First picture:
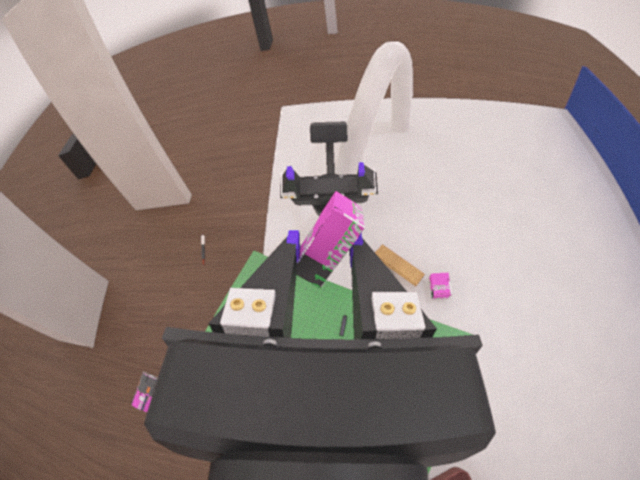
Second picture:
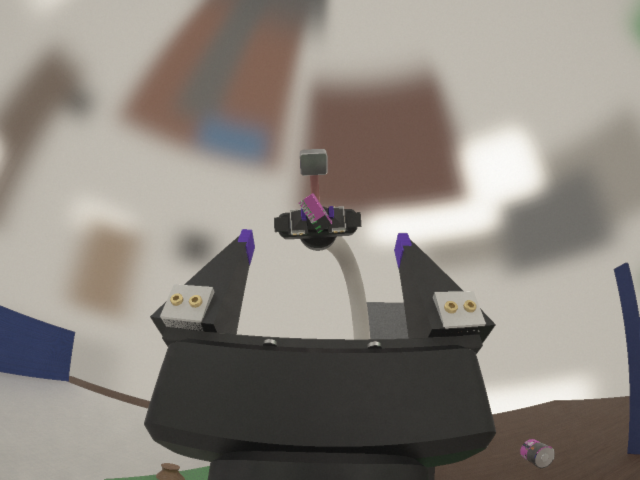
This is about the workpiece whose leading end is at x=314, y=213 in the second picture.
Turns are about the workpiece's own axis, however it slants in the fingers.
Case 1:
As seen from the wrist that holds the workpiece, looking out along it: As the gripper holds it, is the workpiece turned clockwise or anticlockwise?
clockwise
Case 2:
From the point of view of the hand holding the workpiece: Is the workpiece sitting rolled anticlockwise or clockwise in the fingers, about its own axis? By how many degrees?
30° clockwise
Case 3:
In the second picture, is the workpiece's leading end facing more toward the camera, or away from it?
toward
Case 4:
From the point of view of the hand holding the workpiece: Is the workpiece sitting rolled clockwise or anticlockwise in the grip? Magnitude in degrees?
30° clockwise
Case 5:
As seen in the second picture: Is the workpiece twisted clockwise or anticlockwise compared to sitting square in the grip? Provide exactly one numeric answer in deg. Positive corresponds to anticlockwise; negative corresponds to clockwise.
30
